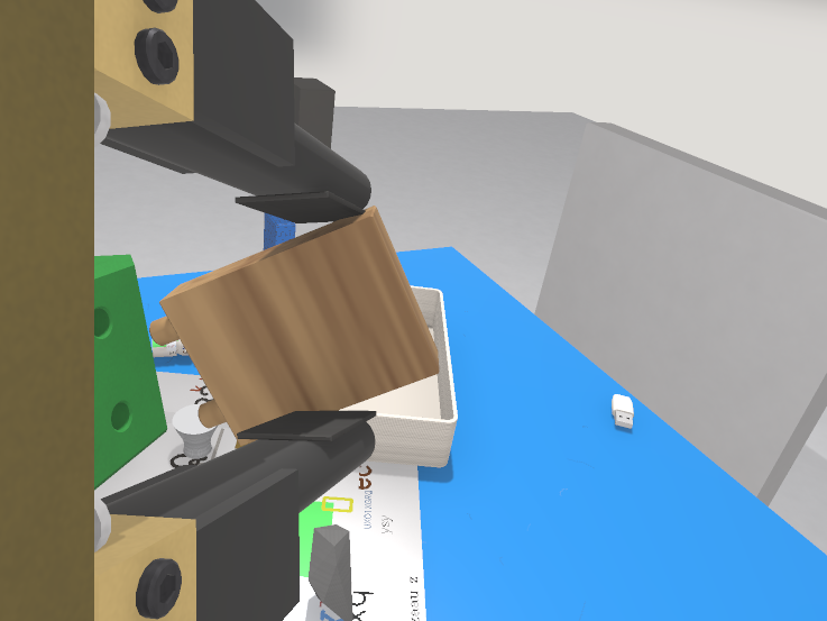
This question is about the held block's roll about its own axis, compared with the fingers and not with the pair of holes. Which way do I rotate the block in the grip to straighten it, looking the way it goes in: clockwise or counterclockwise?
clockwise
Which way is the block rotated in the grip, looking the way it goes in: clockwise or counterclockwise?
counterclockwise
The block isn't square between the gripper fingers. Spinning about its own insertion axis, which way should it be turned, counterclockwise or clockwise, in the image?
clockwise
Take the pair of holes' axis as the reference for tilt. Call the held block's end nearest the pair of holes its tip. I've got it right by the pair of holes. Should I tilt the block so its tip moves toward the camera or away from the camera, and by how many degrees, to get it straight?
Tip away from the camera, 2.6°
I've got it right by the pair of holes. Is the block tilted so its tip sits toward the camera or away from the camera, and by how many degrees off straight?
Tip toward the camera, 2.6°
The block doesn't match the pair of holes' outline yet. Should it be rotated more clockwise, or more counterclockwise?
It should be rotated more clockwise.
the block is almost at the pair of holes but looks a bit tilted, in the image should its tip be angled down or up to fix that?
its tip should be angled up.
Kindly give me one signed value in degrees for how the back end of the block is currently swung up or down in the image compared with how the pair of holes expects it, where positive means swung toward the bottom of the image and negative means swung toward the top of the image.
-19.9°
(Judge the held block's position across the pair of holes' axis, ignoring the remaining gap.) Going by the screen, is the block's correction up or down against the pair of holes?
The correction is up on the screen.
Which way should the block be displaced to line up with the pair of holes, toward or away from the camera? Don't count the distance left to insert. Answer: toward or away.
toward
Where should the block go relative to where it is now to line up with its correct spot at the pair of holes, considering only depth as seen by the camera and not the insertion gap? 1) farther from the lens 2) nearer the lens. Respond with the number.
2
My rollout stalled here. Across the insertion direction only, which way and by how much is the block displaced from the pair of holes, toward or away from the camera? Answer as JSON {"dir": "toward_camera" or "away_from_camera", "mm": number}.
{"dir": "away_from_camera", "mm": 7}
